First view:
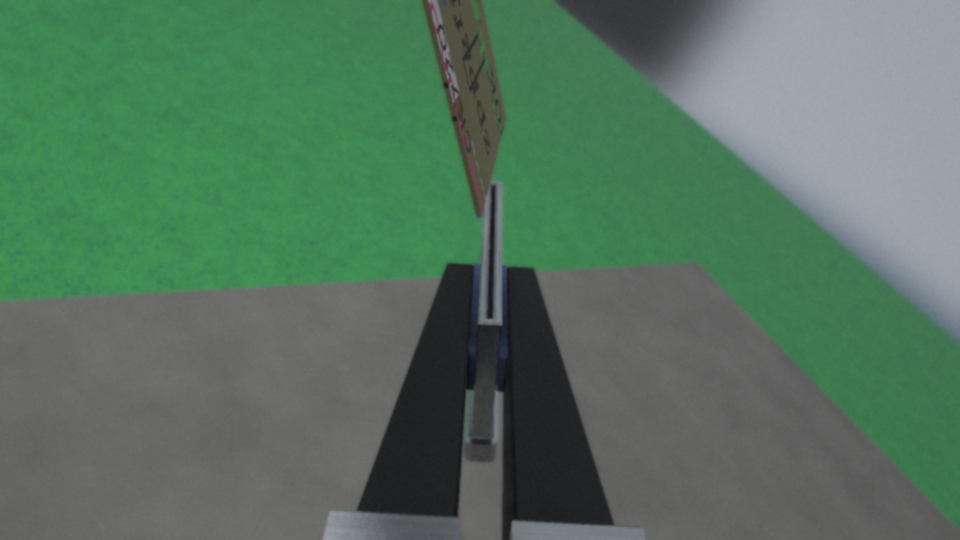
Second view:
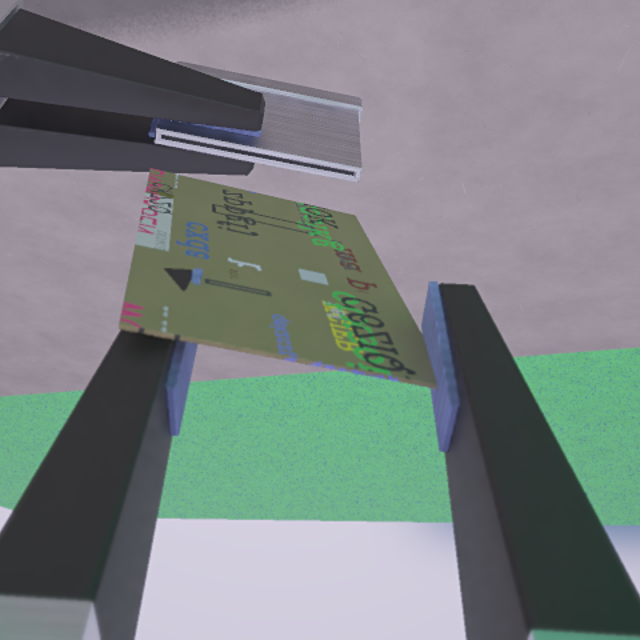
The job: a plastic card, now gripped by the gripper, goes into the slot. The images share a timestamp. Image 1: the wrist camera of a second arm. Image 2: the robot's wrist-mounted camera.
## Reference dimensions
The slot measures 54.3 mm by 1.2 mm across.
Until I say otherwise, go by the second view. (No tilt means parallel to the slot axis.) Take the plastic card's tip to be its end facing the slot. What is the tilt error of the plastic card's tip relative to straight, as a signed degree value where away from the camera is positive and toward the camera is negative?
+15°

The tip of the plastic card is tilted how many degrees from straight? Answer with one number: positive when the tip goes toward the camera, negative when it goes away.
-15°

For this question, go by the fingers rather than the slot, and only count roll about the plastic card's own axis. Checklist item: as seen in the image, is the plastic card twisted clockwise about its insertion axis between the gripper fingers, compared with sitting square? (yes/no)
Yes

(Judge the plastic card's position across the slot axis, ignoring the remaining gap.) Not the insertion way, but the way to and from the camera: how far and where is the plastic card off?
0.7 mm too close to the camera

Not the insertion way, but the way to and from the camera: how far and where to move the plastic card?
0.7 mm farther from the camera

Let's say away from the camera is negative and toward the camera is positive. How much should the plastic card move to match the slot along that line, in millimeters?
-0.7 mm

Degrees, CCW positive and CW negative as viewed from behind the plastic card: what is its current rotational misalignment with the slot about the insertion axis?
-5°

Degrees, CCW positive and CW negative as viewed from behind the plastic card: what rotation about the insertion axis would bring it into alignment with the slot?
5°

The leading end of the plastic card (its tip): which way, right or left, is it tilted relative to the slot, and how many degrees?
Left, 6°
